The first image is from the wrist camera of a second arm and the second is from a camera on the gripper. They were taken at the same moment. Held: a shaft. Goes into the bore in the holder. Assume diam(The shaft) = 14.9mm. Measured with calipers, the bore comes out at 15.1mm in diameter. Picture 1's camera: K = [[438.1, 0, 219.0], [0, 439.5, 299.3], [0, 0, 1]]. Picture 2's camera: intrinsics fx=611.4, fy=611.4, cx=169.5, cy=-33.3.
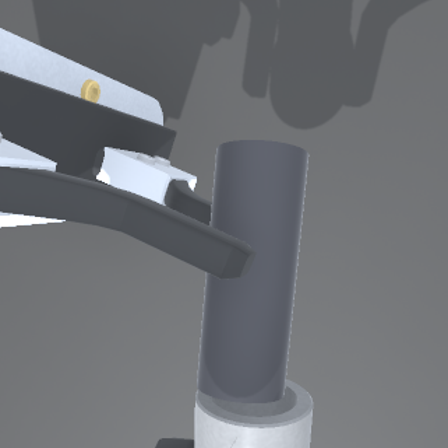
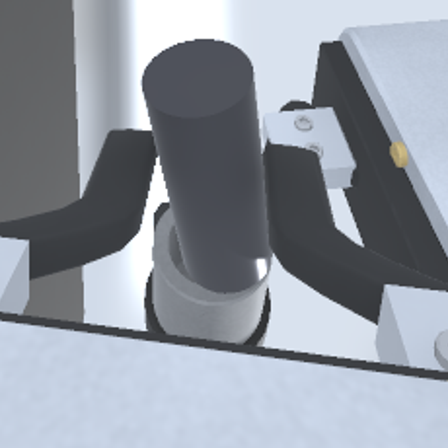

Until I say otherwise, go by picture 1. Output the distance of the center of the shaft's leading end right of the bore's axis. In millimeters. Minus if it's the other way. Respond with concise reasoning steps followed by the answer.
Leading end at (240, 388), bore at (253, 395)
Gap along the axis ≈ 2.0 mm
Pushed straight in, it lands at (239, 399)
Its miss has a component of 13.7 px left
Scale that way ≈ 5.82 px/mm
Offset = 13.7 / 5.82 = 2.4 mm
Answer: -2.4
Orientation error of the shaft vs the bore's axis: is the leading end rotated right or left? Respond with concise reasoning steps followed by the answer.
Leading end at (240, 388)
30 mm back along its center line: (257, 209)
If it were straight, that would be at (247, 207)
The difference has a component of 9.8 px right
At about 6.35 px/mm, that's 9.8 / 6.35 = 1.5 mm
Its tail end leans asin(1.5 / 30) = 3° that way, so its leading end points left
Answer: left
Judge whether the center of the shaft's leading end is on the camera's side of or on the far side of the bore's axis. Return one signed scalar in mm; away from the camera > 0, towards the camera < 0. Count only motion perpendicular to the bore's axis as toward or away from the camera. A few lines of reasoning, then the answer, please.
Picture 1: leading end at (240, 388), bore at (253, 395)
Picture 2: leading end at (226, 249), bore at (212, 243)
Let g be the gap along the axis, d the offset away from picture 1's camera, and s the offset to the right in picture 1
s ≈ -2.4 mm
In picture 1 it looks 0.9 mm out along the axis: 0.9 g + 0.44 d + 0.01 s = 0.9
In picture 2 it looks 2.5 mm across the axis (right is positive): -0.97 d - 0.25 s = 2.5
Solving: g = 2.0 mm, d = -2.0 mm
Answer: -2.0
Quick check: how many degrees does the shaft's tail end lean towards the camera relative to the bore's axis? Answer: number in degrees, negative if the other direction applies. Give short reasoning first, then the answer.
If it were straight, the shaft would be seen about 65° from end-on
It's seen about 74° from end-on
Its tail end leans 74 - 65 = 9° away from the camera, so its leading end points towards the camera
Answer: -9
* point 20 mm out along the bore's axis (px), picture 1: (258, 282)
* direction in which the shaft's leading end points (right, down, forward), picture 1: [-0.09, 0.99, 0.09]
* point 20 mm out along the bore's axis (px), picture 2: (219, 168)
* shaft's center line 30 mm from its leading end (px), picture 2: (205, 122)
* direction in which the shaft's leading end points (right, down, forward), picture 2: [0.15, 0.83, 0.53]
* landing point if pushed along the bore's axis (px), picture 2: (226, 255)
